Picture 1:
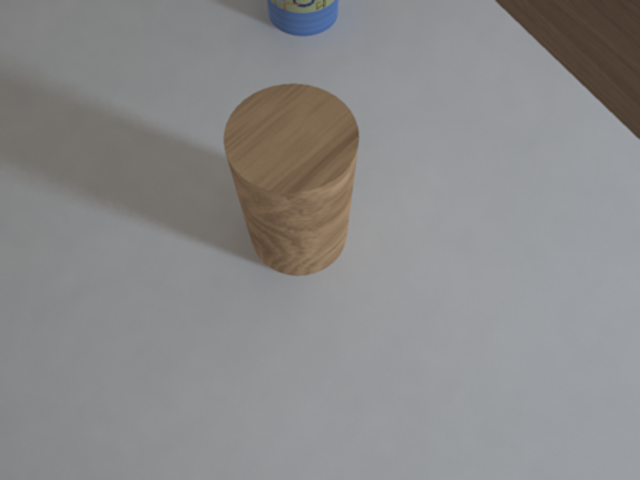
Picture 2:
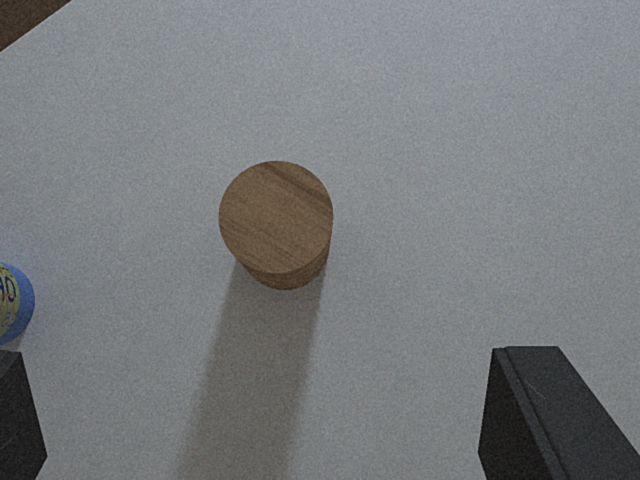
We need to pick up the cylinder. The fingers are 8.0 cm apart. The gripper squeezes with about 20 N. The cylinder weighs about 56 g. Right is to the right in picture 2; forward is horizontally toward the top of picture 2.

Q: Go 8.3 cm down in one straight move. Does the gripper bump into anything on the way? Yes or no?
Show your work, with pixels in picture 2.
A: Path of the gripper's tip: (260, 403) to (284, 379)
Height above the table: 17.2 cm to 8.9 cm
Nothing is in the way.
Answer: No
